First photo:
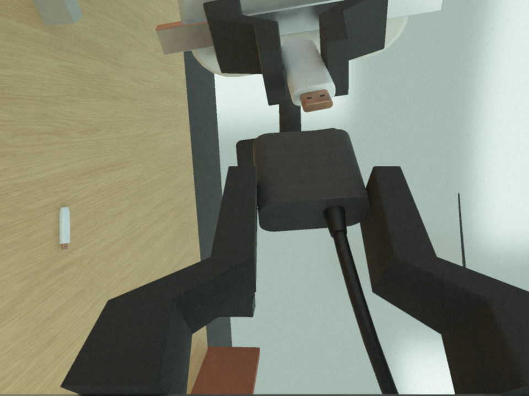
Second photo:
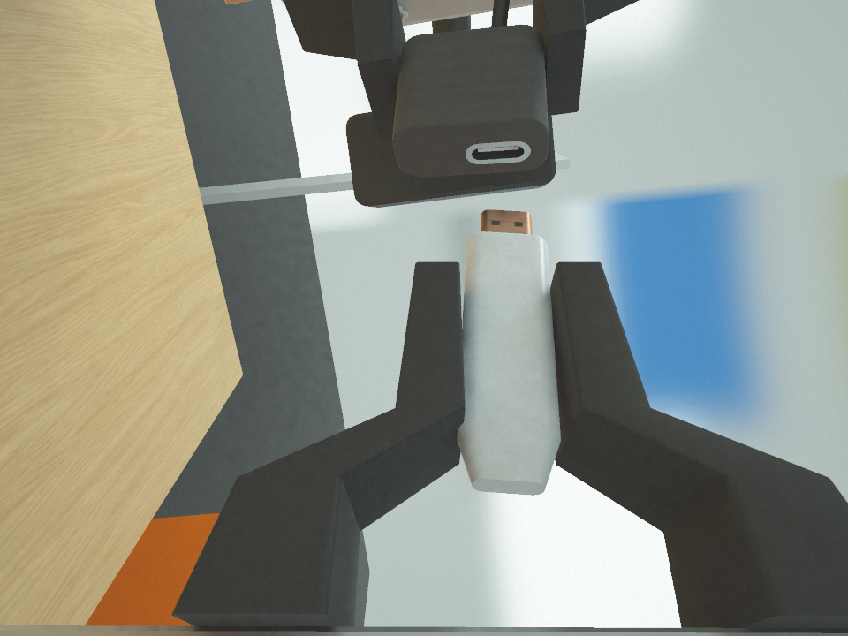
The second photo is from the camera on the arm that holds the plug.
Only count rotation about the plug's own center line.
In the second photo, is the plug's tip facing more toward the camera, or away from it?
away

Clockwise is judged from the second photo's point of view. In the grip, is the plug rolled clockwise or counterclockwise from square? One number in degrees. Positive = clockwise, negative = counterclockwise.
1

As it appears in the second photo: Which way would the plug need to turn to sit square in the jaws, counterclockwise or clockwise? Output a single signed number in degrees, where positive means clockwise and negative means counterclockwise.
-1
